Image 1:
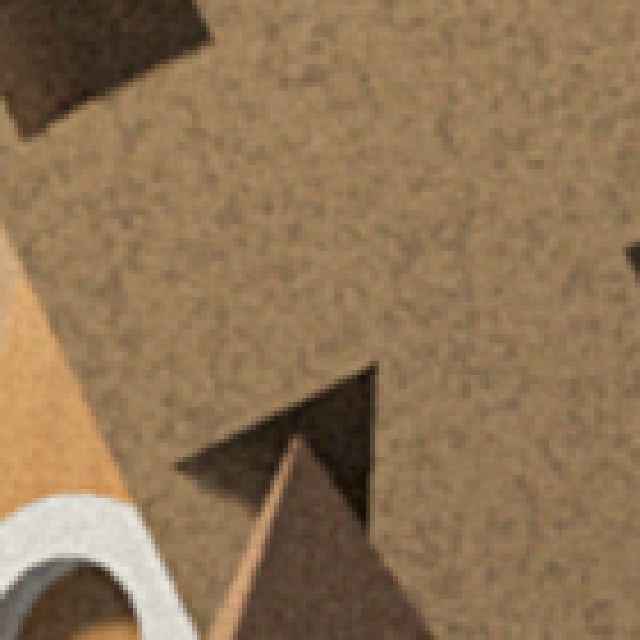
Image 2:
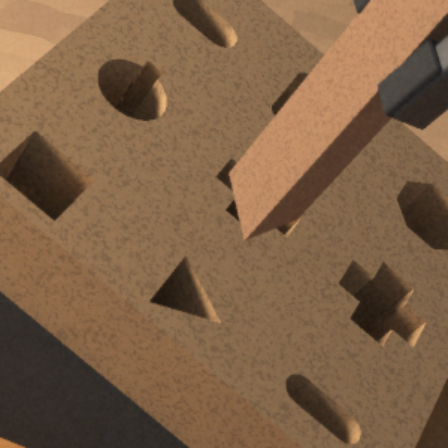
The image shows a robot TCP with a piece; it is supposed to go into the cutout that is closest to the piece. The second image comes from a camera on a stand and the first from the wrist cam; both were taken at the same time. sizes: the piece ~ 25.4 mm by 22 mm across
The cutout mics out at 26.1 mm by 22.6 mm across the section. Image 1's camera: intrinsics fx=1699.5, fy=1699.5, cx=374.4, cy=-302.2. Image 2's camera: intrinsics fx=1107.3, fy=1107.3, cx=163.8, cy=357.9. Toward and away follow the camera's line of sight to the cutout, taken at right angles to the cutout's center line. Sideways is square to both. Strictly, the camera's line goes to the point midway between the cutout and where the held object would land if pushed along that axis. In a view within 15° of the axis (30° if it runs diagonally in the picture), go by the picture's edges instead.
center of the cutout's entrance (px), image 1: (304, 477)
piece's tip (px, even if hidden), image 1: (315, 606)
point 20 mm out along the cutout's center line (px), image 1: (276, 555)
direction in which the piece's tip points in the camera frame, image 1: [0.06, 0.11, 0.99]
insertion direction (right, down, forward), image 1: [0.10, 0.07, 0.99]
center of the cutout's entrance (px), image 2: (185, 293)
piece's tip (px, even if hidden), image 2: (255, 212)
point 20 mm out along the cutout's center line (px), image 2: (215, 260)
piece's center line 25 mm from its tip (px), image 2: (301, 159)
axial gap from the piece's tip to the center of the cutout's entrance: 3.86 cm
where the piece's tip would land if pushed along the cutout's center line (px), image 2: (194, 279)
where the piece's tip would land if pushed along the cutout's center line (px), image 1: (362, 443)
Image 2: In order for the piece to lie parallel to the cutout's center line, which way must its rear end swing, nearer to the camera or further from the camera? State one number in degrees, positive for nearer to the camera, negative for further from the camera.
3
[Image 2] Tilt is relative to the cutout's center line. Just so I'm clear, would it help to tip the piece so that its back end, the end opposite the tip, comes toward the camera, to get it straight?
Yes
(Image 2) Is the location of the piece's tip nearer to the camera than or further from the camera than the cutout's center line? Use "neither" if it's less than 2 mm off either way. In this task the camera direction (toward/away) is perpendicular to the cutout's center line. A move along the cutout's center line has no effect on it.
further
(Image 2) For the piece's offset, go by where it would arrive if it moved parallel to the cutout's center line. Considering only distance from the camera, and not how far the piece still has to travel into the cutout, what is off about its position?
It is too far from the camera
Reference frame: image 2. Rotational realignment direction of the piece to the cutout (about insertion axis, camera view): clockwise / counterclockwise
clockwise
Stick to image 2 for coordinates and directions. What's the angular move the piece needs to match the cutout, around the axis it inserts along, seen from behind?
39 degrees clockwise
